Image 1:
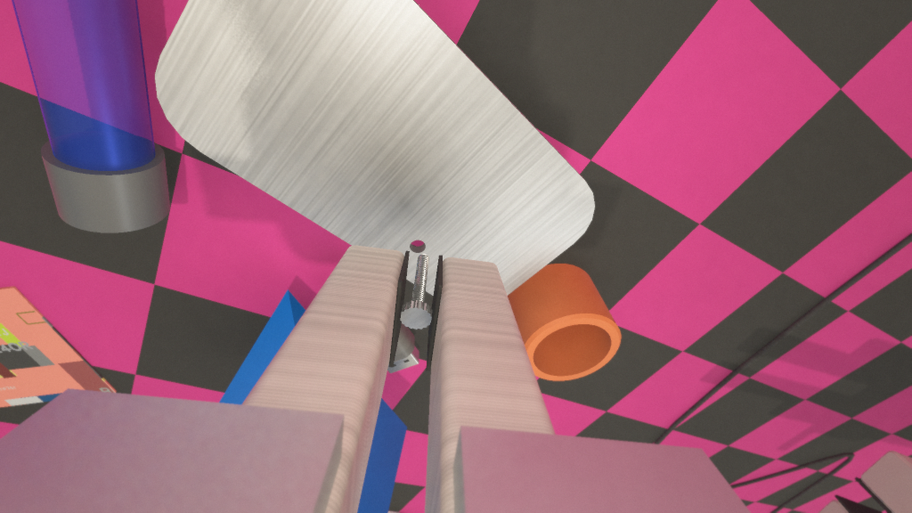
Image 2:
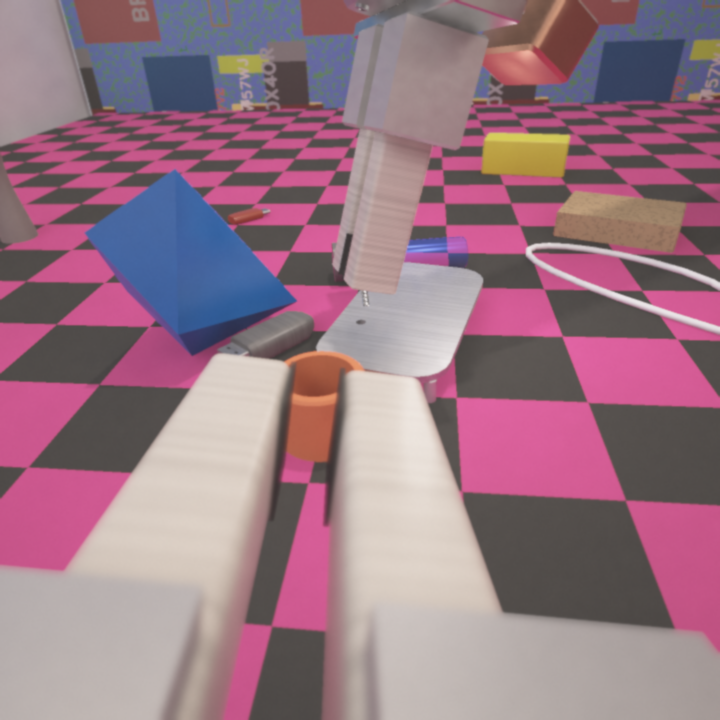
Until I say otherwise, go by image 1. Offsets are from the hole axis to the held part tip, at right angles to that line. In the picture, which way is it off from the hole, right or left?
right
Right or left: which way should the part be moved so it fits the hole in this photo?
left
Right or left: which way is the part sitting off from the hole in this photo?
right
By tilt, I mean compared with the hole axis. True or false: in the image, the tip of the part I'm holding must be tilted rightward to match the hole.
False
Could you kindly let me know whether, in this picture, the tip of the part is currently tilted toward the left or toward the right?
The tip is tilted toward the right.
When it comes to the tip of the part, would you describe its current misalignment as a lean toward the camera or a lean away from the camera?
Toward
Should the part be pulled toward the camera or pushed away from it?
pushed
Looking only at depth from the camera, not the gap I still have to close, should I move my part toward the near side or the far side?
Toward the far side.
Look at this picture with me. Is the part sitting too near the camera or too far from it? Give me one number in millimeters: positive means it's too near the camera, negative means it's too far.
+2 mm
